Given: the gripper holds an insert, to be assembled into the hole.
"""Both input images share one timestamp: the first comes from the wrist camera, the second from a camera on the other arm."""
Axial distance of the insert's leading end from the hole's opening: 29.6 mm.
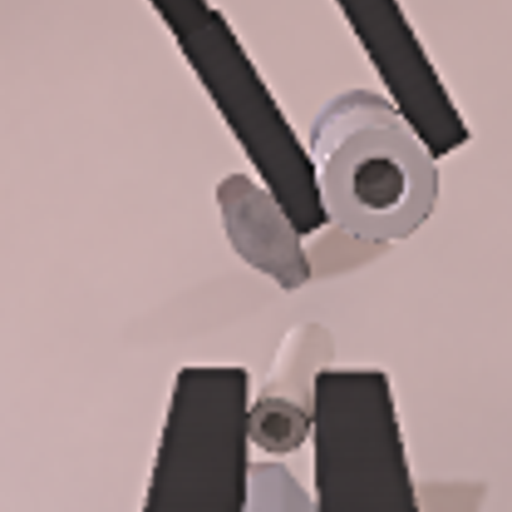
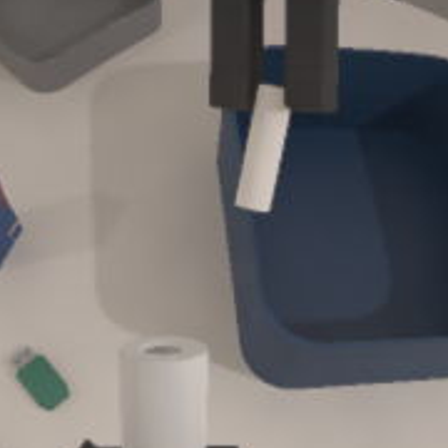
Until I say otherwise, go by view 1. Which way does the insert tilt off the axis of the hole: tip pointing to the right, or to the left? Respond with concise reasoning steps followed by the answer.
Tip at x=309, y=347
20 mm back along its center line: x=286, y=403
If it were straight, that would be at x=315, y=400
The difference has a component of 28.6 px to the left
At about 7.94 px/mm, that's 28.6 / 7.94 = 3.6 mm
Its tail end leans asin(3.6 / 20) = 10° that way, so its tip points to the right
Answer: right

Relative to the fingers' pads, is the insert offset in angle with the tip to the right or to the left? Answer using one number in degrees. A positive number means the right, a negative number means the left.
9

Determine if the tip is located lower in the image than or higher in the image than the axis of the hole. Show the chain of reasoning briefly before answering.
Tip at x=309, y=347, hole at x=379, y=184
Gap along the axis ≈ 29.6 mm
Pushed straight in, it lands at x=302, y=287
Its miss has a component of 101.6 px toward the bottom of the picture
Scale that way ≈ 5.99 px/mm
Offset = 101.6 / 5.99 = 17.0 mm
Answer: lower
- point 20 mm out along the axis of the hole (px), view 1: x=392, y=212
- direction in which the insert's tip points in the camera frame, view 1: [0.13, -0.32, 0.94]
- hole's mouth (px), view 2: x=163, y=347
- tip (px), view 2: x=252, y=207
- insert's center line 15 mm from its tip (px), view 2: x=265, y=141
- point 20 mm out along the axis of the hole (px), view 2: x=162, y=254
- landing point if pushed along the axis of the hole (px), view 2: x=247, y=337
